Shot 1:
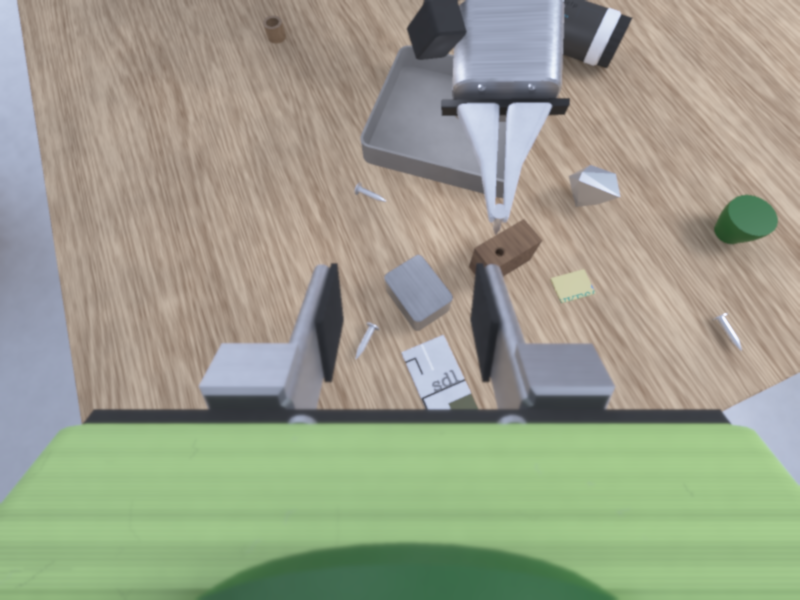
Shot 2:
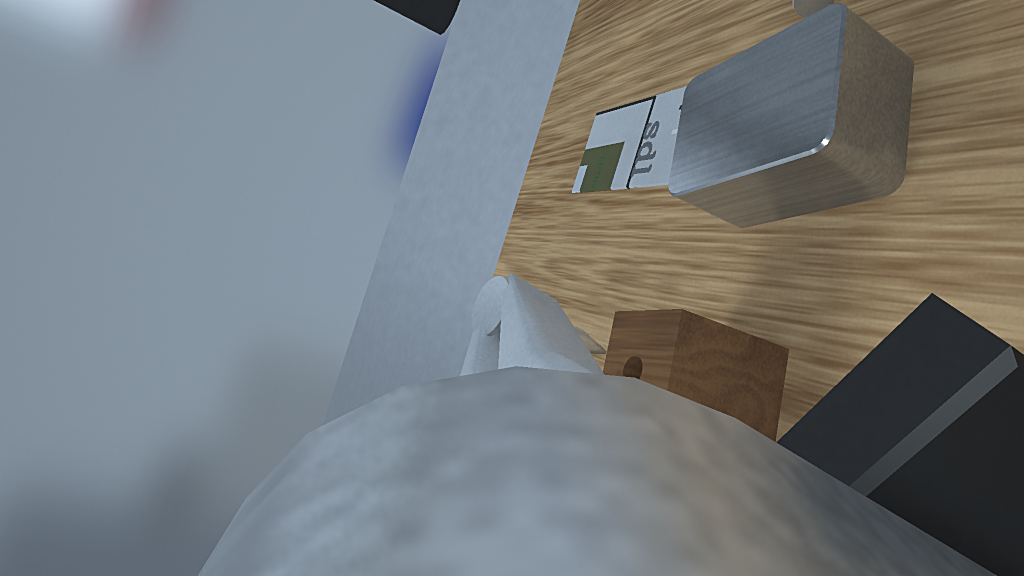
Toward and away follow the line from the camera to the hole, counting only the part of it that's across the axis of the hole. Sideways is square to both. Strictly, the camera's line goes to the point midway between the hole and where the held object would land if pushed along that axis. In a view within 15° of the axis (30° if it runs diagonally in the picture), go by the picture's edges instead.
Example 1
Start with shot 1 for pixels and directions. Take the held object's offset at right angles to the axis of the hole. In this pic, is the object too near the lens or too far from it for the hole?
Too far
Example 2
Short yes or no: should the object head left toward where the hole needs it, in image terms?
No
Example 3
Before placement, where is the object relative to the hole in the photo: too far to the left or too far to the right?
It's too far to the left.
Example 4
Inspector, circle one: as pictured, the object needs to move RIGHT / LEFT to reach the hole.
Right
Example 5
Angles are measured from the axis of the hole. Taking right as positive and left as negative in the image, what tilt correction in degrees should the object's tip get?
-6°
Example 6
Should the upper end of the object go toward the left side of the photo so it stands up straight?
No
